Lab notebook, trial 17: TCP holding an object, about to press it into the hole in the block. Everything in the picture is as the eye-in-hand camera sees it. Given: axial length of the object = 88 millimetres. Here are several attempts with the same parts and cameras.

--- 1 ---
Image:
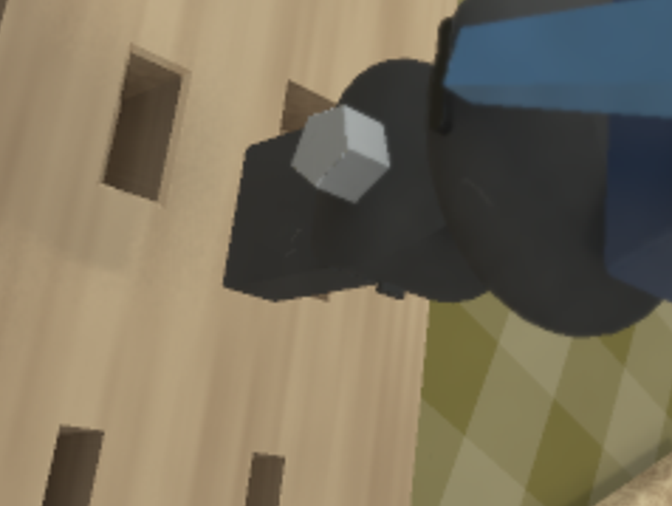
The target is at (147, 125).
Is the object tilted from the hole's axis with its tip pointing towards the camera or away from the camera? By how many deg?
0.0°
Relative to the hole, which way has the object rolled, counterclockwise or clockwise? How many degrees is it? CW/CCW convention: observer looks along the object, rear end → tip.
0.0°
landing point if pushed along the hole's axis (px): (174, 244)

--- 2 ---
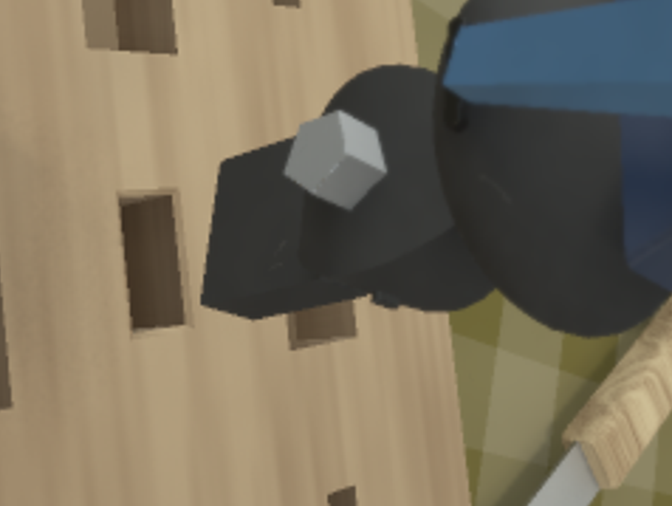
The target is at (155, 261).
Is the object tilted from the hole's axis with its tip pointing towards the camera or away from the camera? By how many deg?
towards, 8.3°
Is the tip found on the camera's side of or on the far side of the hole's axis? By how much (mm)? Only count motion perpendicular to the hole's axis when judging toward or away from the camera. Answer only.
camera's side, 5.8 mm
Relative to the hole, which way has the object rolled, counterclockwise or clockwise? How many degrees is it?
clockwise, 20.5°
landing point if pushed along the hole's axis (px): (119, 259)
